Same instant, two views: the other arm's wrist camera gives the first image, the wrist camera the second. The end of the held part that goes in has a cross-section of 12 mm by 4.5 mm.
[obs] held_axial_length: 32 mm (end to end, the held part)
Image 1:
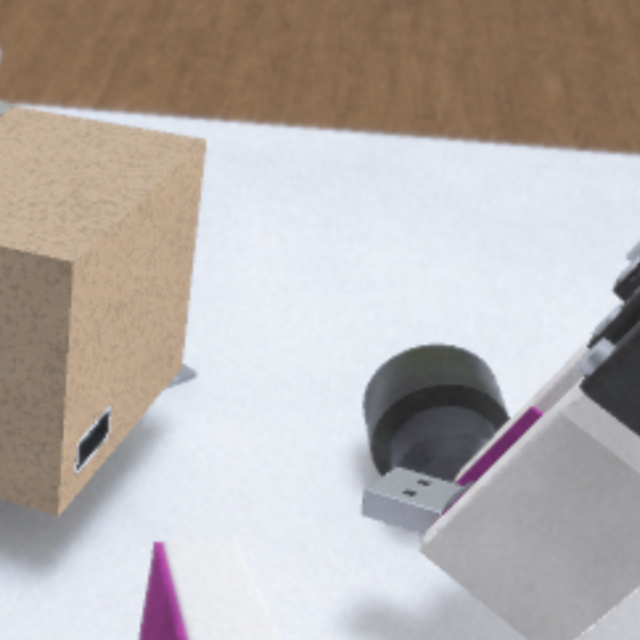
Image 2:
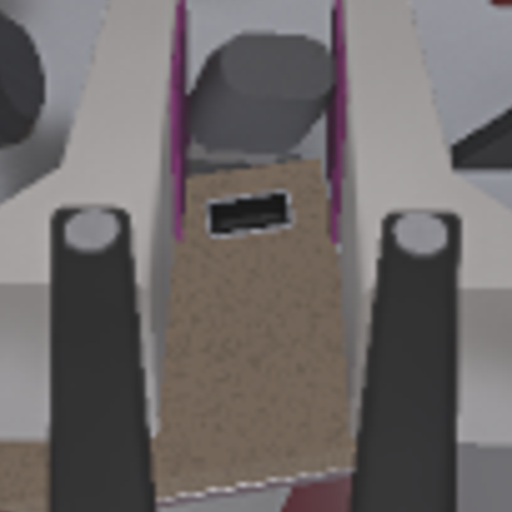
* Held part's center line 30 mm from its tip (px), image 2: (275, 71)
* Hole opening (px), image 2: (249, 214)
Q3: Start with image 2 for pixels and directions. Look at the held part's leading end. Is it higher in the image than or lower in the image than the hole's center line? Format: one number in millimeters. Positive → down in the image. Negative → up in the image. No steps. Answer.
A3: 3.3
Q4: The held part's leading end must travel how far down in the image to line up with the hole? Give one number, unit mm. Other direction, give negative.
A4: -3.3
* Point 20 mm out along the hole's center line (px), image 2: (248, 178)
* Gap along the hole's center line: 45.7 mm
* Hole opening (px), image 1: (93, 439)
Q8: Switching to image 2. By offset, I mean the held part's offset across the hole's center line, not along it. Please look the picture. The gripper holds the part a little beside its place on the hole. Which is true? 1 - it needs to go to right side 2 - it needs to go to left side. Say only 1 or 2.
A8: 1
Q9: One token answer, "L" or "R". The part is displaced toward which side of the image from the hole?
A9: L
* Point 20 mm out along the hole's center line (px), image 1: (208, 471)
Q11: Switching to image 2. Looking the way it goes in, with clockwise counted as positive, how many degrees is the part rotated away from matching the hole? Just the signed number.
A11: +9
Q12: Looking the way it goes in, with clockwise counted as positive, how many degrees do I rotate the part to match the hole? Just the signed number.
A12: -9
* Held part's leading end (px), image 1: (378, 490)
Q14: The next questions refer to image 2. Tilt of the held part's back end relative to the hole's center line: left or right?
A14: Right
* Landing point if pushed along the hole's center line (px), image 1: (101, 416)
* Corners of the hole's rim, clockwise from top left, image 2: (207, 204), (285, 192), (290, 224), (212, 235)
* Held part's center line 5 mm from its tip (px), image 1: (409, 500)
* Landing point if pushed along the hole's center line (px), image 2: (232, 233)
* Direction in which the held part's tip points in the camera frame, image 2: [-0.20, 0.42, 0.89]
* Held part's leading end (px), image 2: (228, 145)
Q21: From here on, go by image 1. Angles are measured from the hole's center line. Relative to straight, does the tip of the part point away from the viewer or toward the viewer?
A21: away
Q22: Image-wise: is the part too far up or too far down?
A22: Too far up
